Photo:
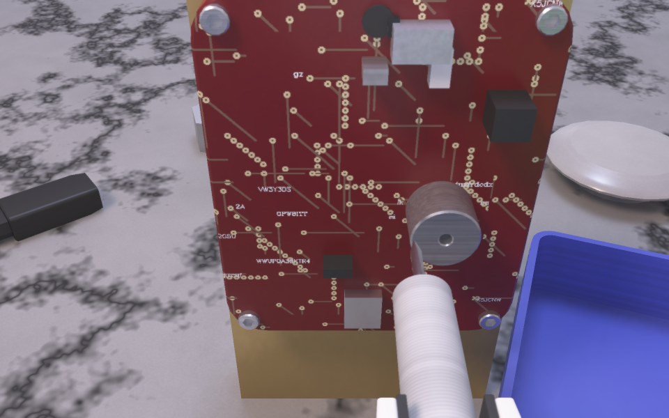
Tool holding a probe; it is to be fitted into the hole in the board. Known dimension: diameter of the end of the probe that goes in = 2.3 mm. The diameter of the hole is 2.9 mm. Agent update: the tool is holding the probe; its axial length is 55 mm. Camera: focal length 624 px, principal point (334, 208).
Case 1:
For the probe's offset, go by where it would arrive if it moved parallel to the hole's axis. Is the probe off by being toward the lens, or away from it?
Toward the lens, 4.4 mm.
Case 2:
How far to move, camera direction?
4.4 mm away from the camera.
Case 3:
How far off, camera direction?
4.4 mm too close to the camera.
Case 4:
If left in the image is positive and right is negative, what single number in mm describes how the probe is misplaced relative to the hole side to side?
+6.5 mm
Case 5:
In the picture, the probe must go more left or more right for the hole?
More right
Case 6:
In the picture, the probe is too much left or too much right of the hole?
Too much left
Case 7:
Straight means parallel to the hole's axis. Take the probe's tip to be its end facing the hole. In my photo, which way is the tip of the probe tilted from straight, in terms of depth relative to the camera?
Away from the camera
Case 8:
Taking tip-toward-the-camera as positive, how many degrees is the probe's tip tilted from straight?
-2 degrees
